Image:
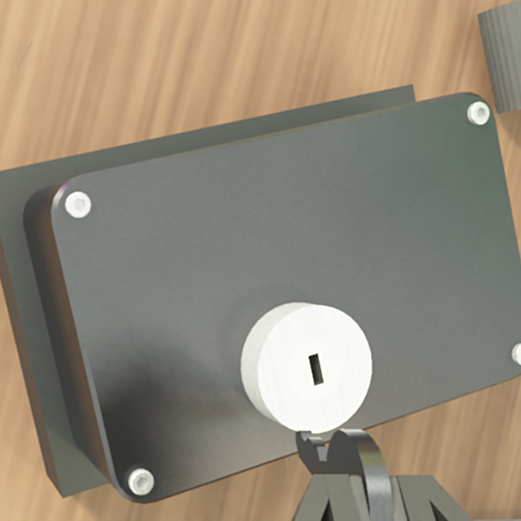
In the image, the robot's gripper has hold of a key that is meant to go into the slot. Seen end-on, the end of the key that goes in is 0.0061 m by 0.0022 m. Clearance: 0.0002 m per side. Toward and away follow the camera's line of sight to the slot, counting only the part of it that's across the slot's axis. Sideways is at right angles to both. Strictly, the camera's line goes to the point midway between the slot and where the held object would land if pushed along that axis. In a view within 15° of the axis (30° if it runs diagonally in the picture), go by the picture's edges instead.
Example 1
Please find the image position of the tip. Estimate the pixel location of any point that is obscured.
(301, 435)
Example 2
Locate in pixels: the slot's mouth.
(315, 369)
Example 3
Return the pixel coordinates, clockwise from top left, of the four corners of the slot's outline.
(307, 355), (318, 352), (324, 383), (313, 386)
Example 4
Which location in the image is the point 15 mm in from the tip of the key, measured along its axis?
(323, 464)
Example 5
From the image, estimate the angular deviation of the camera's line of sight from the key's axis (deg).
22°
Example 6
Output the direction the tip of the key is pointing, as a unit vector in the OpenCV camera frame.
[-0.01, -0.08, 1.00]
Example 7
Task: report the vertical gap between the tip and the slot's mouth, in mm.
6.4 mm
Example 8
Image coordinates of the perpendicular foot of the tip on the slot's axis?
(333, 374)
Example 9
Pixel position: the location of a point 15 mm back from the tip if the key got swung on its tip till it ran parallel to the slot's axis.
(345, 457)
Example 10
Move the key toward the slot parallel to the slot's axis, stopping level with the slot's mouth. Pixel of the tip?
(284, 428)
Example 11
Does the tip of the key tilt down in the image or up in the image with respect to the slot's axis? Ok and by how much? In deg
up, 9°
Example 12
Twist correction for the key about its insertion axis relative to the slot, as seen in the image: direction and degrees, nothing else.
counterclockwise 13°
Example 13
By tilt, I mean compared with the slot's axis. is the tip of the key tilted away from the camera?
yes
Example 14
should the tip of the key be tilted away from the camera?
no
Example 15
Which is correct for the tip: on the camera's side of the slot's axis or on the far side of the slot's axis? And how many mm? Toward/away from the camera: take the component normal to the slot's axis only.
camera's side, 2.2 mm
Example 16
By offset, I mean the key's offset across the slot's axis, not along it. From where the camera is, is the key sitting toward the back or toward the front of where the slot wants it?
front
